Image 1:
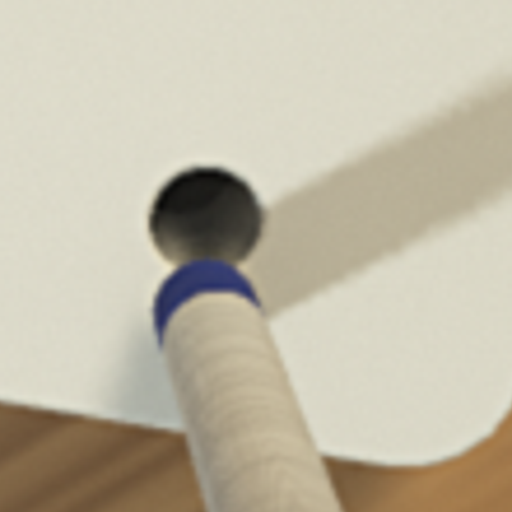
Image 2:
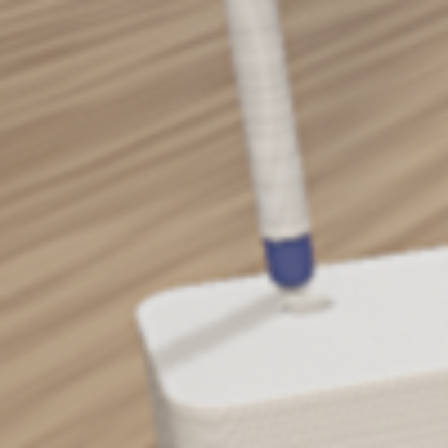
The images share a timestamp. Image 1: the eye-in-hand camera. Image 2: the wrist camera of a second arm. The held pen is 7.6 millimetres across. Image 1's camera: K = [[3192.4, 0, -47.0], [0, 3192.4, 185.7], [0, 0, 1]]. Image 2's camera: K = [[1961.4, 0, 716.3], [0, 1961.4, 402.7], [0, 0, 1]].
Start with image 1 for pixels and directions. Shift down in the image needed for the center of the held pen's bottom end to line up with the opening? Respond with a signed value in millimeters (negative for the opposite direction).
-5.7

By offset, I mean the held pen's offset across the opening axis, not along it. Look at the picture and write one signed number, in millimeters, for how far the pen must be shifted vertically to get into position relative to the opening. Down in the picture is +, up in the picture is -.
-5.7 mm

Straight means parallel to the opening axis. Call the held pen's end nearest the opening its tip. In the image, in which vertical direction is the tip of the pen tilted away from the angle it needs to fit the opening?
Up

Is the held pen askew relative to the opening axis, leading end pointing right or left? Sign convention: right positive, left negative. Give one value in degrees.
-1

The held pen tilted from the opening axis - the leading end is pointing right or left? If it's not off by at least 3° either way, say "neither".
neither
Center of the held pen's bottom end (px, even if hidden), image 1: (203, 305)
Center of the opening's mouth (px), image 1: (206, 223)
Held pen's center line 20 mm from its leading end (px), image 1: (235, 399)
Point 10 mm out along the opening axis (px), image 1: (219, 255)
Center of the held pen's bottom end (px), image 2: (293, 283)
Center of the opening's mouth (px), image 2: (306, 304)
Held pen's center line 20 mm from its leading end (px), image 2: (274, 161)
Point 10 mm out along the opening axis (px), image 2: (299, 244)
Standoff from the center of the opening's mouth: 1.7 mm
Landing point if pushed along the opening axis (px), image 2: (294, 292)
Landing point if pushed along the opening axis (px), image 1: (201, 299)

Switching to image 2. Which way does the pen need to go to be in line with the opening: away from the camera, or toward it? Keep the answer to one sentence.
It needs to go toward the camera.

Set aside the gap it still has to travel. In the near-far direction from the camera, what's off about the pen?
It's too far from the camera.

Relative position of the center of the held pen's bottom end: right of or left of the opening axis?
Left
